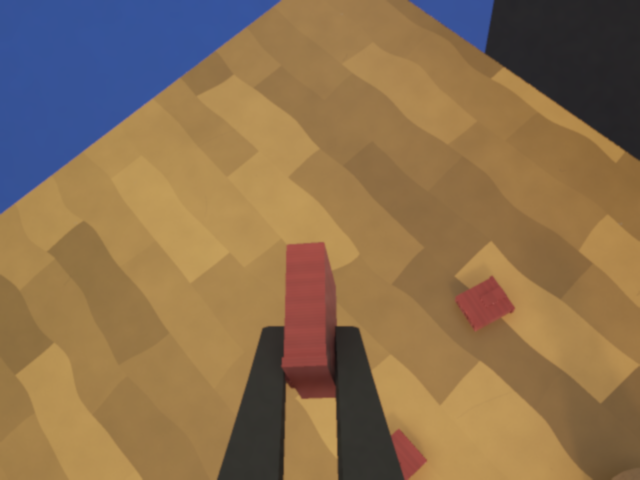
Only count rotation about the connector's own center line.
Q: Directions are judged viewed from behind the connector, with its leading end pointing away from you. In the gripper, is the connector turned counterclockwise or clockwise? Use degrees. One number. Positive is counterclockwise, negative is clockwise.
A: +8

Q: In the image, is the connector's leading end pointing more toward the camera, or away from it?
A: away

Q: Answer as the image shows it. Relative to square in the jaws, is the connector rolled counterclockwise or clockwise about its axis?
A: counterclockwise
